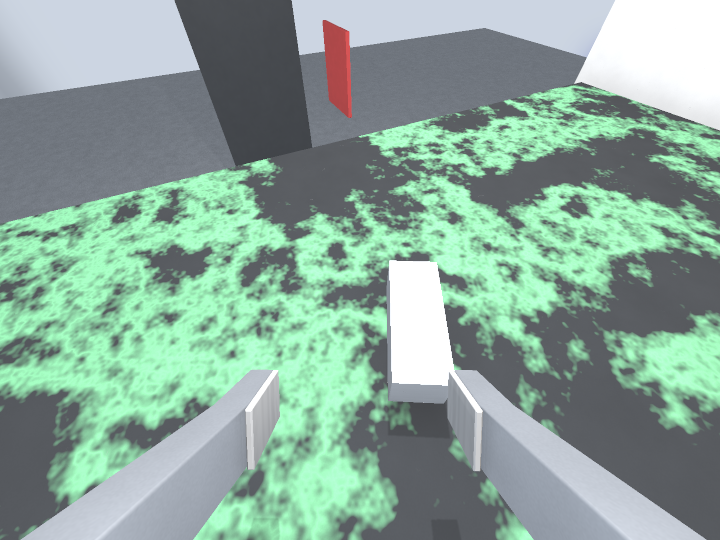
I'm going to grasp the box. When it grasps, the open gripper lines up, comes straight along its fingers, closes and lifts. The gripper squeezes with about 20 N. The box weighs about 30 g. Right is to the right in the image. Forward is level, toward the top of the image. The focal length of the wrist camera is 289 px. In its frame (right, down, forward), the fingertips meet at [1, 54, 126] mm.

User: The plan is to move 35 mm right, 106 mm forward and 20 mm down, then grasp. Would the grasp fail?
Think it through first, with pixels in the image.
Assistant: Open fingertips: [360, 248] and [461, 248]
Their height above the table: 53 mm
Way in: clear.
Between the pads: nothing. They close 14 mm short of it.
Answer: Yes.

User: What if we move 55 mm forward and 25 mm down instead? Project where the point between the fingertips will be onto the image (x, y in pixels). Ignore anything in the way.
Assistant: [362, 314]

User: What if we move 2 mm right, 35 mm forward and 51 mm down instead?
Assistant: [366, 362]
